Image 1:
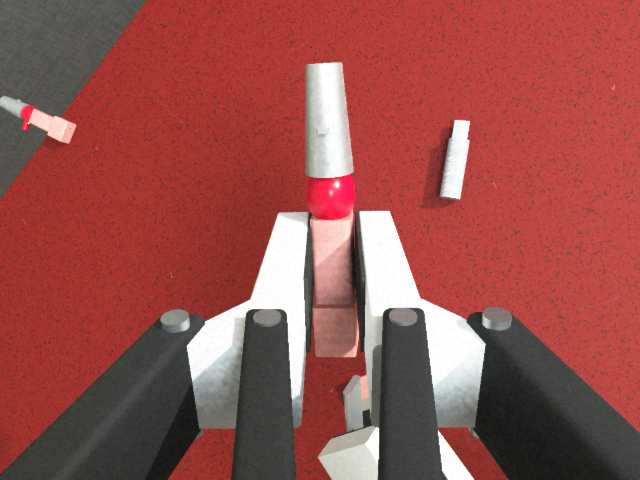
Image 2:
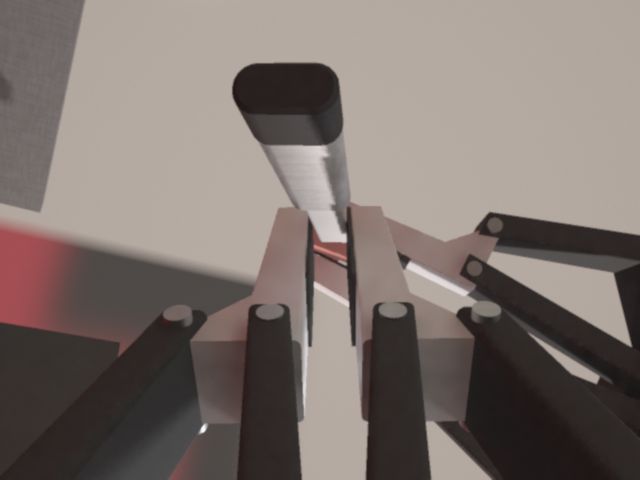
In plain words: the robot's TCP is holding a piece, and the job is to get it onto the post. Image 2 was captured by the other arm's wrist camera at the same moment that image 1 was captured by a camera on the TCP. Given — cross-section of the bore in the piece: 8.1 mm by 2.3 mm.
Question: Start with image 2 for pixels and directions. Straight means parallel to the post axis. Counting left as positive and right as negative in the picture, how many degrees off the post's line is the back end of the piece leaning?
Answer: 8.5°

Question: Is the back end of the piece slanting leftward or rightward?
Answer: It slants leftward.

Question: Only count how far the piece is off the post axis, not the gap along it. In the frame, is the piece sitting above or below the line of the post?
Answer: Above

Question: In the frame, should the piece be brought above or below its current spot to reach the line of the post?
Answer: Below

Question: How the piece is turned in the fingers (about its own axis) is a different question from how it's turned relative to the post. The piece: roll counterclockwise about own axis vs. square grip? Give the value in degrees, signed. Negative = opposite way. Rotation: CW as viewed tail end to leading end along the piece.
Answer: -6.7

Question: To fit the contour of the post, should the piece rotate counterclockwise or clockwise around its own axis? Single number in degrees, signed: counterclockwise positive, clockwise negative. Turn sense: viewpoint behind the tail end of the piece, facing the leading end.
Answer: -19.2

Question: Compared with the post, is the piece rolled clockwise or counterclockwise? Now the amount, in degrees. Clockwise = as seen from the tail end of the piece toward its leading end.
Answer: counterclockwise, 19.2 degrees

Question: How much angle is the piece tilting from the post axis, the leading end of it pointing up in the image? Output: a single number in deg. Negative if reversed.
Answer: -3.3

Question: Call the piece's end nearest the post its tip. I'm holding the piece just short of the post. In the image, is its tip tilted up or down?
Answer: Down
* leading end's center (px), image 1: (338, 342)
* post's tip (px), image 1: (351, 384)
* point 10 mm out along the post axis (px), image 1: (349, 353)
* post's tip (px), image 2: (334, 238)
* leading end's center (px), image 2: (334, 234)
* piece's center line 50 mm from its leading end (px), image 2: (321, 251)
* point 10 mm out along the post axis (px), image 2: (336, 244)
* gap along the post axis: 11.9 mm
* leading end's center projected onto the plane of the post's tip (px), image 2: (331, 226)
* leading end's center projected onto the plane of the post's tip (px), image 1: (341, 379)
